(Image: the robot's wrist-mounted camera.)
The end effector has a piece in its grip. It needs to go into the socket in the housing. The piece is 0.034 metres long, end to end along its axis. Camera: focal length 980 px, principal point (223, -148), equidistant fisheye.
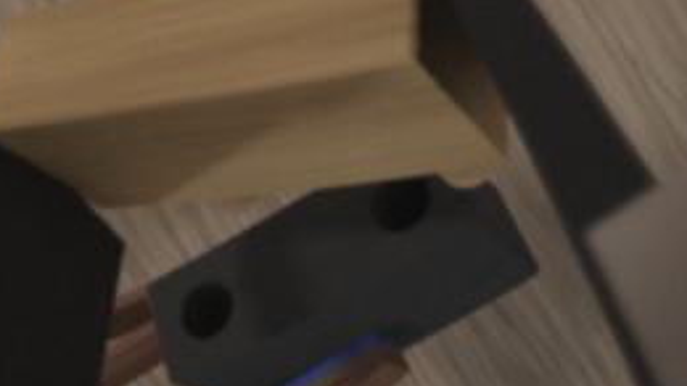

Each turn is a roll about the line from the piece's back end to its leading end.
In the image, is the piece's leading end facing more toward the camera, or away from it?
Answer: away
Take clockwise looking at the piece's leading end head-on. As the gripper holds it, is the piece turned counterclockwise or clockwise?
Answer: counterclockwise
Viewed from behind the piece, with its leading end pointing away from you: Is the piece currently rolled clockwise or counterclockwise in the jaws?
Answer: clockwise
